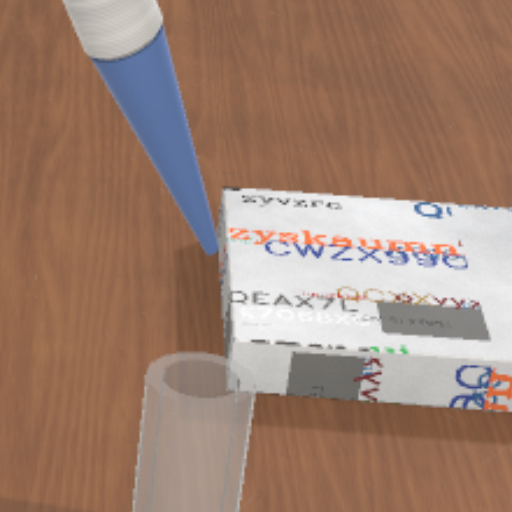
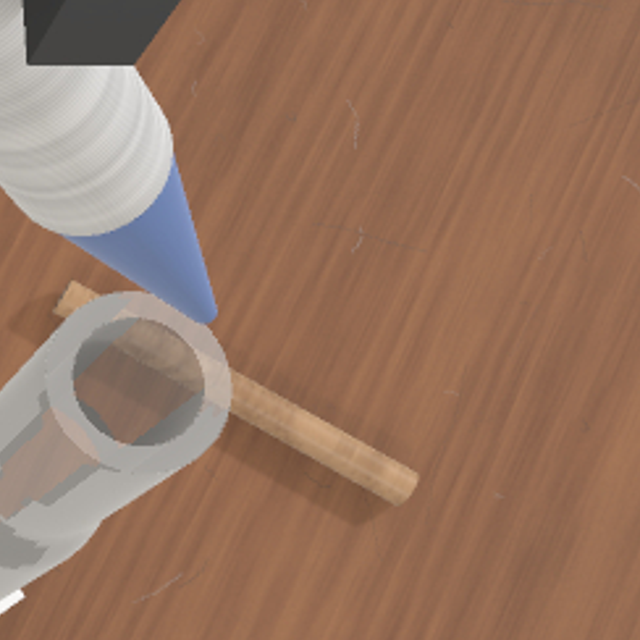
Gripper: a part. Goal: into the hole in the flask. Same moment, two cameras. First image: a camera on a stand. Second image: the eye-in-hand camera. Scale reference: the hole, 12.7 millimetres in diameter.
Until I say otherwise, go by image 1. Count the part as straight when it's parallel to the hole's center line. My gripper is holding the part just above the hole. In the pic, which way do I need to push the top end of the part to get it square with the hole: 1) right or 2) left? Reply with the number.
1
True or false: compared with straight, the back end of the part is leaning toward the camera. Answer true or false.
true
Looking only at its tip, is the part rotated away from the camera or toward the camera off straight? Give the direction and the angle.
Away from the camera, 14°
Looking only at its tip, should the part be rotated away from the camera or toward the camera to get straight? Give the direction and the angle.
Toward the camera, 14°
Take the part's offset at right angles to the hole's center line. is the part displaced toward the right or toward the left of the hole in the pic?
toward the left
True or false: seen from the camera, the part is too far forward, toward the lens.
False
